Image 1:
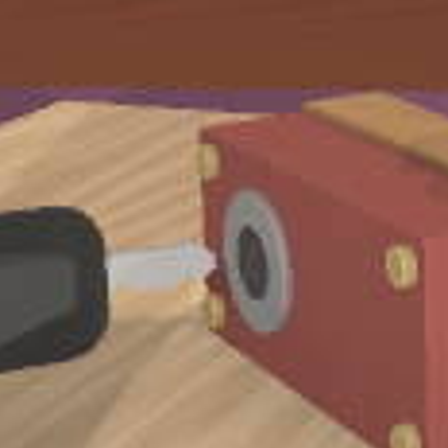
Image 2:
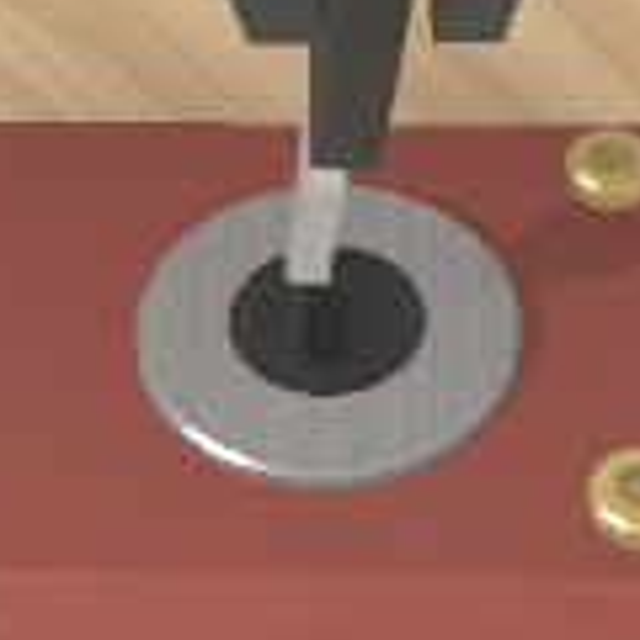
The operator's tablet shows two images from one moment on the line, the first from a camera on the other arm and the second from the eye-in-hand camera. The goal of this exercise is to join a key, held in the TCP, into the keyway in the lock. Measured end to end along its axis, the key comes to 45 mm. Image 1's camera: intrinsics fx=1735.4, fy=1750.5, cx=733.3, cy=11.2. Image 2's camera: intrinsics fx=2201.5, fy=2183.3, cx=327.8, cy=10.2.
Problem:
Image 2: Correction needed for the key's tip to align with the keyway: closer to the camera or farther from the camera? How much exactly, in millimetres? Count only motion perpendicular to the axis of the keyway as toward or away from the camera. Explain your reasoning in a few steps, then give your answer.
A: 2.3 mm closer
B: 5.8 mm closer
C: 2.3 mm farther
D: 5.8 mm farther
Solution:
Image 2: tip at [304, 269], keyway at [327, 318]
Image 1: tip at [213, 259], keyway at [252, 263]
Let g be the gap along the axis, d the offset away from image 2's camera, and s the offset to the right in image 2
s ≈ -1.4 mm
In image 2 it looks 3.3 mm out along the axis: 0.65 g + 0.76 d + 0.01 s = 3.3
In image 1 it looks 6.5 mm out along the axis: 0.93 g + 0.1 d + 0.36 s = 6.5
Solving: g = 7.8 mm, d = -2.3 mm
Answer: C
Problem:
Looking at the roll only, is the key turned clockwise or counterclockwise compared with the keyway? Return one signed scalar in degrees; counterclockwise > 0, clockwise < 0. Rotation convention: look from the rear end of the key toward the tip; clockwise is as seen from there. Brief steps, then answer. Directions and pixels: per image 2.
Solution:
Across its tip, its midline runs from [285, 268] to [322, 271]
Matched to the keyway, that would run from [285, 267] to [322, 271]
So it's rolled about 2° counterclockwise
Answer: 2
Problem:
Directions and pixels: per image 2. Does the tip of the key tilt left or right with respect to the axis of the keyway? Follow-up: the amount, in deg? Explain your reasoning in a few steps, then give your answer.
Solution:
Tip at [304, 269]
20 mm back along its center line: [341, 47]
If it were straight, that would be at [292, 45]
The difference has a component of 48.6 px right
At about 16.85 px/mm, that's 48.6 / 16.85 = 2.9 mm
Its rear end leans asin(2.9 / 20) = 8° that way, so its tip points left
Answer: left, 8 deg
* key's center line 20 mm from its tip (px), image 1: [96, 278]
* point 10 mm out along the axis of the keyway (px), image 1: [199, 273]
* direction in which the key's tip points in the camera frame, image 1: [0.86, -0.08, 0.51]
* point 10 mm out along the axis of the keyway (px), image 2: [323, 219]
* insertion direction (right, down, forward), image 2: [0.03, 0.75, 0.66]
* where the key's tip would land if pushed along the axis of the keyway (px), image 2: [308, 346]
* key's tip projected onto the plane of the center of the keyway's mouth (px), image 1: [254, 251]
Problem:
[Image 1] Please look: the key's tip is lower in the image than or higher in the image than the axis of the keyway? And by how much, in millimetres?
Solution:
higher, 1.9 mm
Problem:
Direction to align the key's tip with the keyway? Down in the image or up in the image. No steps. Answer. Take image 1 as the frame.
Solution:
down
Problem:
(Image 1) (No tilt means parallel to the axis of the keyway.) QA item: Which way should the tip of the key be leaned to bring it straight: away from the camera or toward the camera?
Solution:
The tip should be leaned 8° away from the camera.
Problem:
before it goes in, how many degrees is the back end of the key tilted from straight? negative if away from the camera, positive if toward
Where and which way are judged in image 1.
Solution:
-8°
